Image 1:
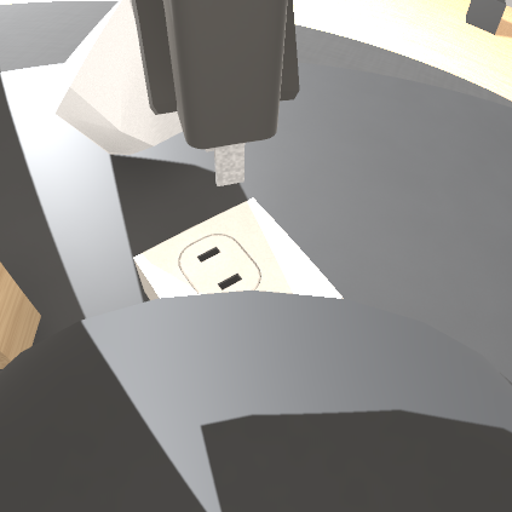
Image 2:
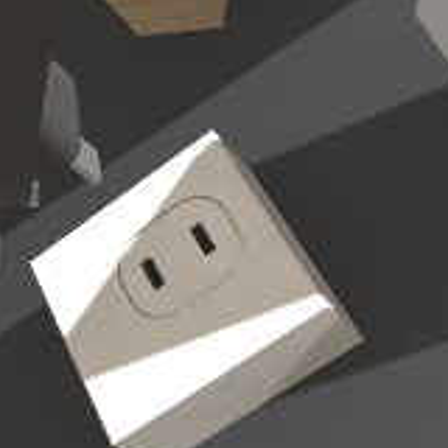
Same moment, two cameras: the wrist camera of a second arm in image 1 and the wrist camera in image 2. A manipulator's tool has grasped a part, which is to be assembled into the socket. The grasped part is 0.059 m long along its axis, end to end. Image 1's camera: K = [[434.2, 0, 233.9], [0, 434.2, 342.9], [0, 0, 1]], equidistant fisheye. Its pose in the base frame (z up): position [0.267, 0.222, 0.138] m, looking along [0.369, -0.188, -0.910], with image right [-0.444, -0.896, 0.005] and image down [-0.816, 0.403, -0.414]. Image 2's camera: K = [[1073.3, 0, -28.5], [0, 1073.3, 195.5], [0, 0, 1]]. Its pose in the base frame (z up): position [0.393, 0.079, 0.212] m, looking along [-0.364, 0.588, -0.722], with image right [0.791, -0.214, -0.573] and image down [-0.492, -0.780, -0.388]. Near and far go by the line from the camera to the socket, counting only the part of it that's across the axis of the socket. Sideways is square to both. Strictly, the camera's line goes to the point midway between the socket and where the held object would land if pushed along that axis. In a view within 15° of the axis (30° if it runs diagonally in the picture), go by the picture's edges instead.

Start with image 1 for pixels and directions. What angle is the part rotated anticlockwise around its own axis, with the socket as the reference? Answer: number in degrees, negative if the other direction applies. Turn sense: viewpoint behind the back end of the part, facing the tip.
-19
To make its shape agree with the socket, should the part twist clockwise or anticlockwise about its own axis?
anticlockwise
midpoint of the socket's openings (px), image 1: [219, 267]
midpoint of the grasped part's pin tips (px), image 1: [223, 165]
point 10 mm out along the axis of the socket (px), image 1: [218, 248]
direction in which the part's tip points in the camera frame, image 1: [0.01, 0.41, 0.91]
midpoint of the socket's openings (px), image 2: [177, 256]
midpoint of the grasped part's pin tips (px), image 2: [65, 180]
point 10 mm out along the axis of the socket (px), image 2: [155, 238]
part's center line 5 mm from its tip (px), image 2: [50, 169]
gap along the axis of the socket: 44 mm
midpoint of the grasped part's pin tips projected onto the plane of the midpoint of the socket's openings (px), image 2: [174, 265]
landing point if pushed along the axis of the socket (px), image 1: [225, 268]
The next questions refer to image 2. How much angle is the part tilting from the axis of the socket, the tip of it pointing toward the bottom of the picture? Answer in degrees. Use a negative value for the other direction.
0
